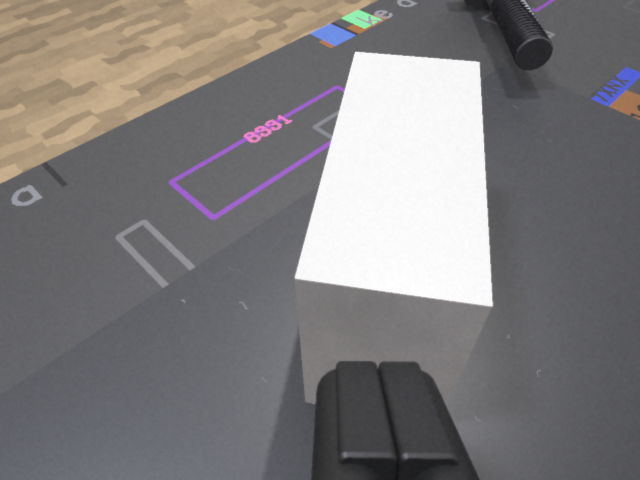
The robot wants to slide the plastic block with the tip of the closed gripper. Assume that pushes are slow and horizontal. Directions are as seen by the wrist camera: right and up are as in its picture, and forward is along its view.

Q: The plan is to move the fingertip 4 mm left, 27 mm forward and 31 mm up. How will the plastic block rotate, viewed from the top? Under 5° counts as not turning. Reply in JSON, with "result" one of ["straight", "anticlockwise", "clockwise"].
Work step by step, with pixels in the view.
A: The push goes from (376, 410) to (350, 258).
In the view, it goes mostly up.
The center of mass is at (394, 228). Projected to the push's height, it's at (402, 177).
The push's line passes left of the center of mass.
Pushing up, left of the center of mass, turns it clockwise.
Answer: {"result": "clockwise"}
